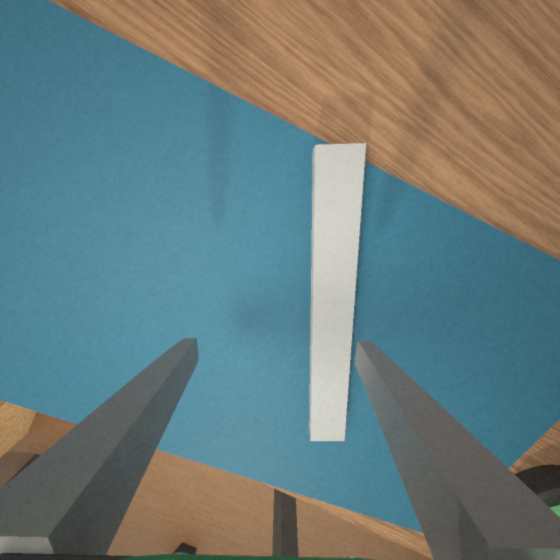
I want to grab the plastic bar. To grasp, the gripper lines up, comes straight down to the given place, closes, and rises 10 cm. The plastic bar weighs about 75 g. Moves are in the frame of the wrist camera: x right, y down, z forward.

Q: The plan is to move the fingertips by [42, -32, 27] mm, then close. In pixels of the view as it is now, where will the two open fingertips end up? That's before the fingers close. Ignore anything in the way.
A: [267, 294] and [401, 297]

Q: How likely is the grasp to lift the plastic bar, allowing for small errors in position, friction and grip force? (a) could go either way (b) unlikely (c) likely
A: c

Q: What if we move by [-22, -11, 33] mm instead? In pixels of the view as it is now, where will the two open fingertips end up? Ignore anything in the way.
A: [184, 322] and [313, 324]

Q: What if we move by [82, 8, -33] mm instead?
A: [341, 384] and [545, 388]

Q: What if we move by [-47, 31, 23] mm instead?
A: [143, 382] and [280, 385]

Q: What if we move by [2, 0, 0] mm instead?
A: [201, 348] and [359, 351]

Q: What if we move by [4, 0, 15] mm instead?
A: [210, 342] and [354, 345]
